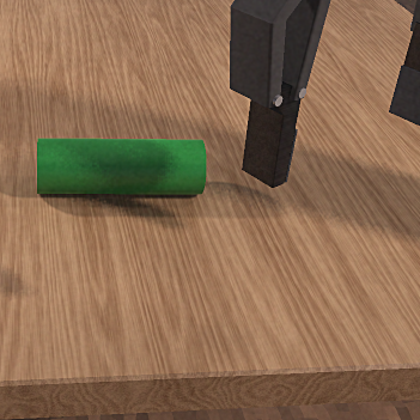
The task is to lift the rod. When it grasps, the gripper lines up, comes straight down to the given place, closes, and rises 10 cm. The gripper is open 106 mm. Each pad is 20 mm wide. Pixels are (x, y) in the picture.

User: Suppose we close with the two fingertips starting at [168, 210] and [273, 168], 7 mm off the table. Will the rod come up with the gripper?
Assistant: No.
